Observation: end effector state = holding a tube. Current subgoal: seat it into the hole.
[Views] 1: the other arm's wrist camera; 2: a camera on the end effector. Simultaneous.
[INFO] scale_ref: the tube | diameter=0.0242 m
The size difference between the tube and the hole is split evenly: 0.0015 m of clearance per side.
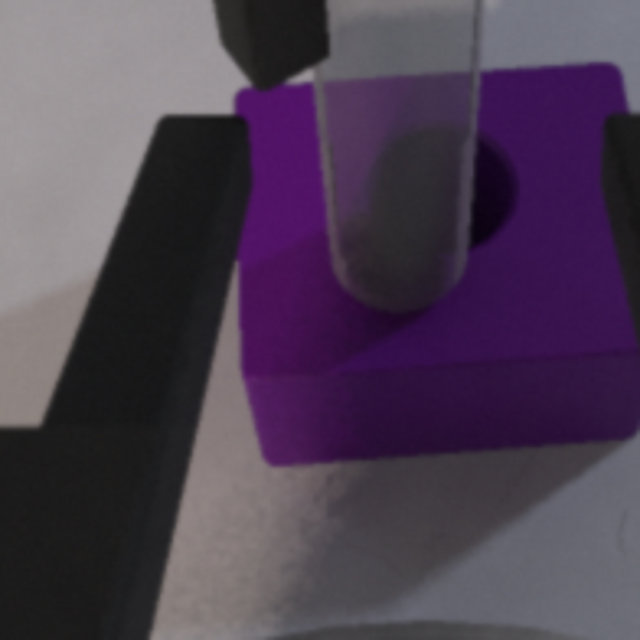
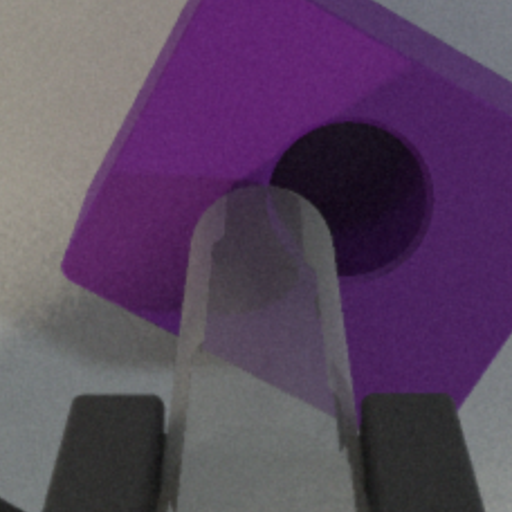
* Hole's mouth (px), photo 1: (439, 186)
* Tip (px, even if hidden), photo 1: (399, 252)
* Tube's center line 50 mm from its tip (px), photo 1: (396, 94)
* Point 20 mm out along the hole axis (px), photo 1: (441, 127)
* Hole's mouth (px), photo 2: (346, 203)
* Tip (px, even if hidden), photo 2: (261, 252)
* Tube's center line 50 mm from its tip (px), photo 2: (262, 370)
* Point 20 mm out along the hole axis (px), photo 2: (353, 241)
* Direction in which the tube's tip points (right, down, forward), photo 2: [0.01, -0.45, 0.89]
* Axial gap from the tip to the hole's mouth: 2.0 mm
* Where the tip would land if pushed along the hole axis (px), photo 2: (261, 248)
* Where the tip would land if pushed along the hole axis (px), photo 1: (399, 257)

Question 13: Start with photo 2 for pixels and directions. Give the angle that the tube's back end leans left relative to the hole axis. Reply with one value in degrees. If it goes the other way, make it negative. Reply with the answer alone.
0

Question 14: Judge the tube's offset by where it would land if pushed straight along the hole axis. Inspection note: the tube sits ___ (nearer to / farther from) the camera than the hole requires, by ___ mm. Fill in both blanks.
Farther from, 6.6 mm

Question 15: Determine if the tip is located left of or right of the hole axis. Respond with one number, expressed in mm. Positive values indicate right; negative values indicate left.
-15.1

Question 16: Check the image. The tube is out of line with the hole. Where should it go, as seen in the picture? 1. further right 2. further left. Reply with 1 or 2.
1

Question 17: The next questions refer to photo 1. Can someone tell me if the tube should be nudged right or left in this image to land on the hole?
It should be nudged right.

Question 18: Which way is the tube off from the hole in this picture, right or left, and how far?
Left, 7.1 mm
